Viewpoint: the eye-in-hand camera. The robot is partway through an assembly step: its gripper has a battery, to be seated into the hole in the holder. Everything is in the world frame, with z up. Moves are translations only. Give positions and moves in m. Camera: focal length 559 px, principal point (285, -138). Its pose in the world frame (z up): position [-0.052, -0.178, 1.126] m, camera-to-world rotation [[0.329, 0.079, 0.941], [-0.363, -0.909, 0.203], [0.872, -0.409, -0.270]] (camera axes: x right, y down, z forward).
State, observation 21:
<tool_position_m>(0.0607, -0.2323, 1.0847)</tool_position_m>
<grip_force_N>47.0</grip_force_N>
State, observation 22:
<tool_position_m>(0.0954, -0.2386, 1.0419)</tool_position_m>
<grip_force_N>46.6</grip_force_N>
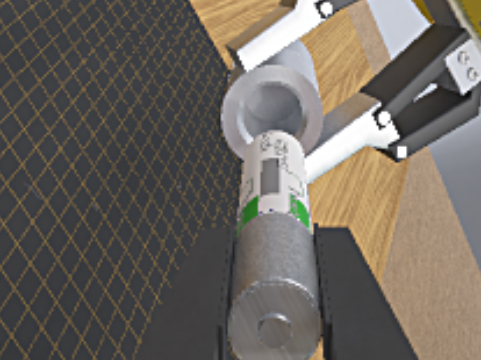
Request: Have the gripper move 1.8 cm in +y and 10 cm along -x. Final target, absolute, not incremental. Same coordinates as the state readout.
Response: (-0.0046, -0.2206, 1.0419)
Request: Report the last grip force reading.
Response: 46.6 N
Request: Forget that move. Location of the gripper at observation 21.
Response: (0.0607, -0.2323, 1.0847)
